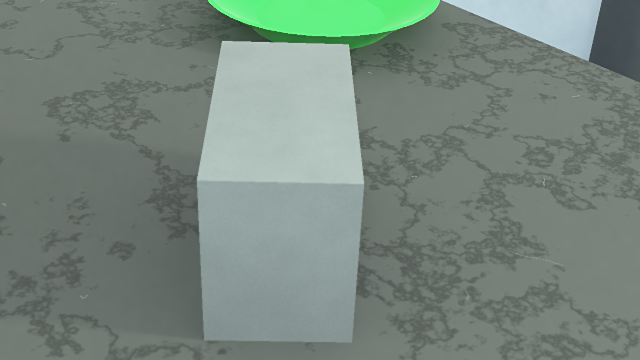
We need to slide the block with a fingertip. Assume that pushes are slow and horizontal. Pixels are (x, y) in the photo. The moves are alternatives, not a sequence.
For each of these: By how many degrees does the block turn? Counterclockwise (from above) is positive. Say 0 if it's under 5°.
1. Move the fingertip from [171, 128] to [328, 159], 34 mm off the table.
-43
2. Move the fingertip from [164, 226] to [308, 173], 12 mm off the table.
-38
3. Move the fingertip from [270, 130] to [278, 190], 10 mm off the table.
0
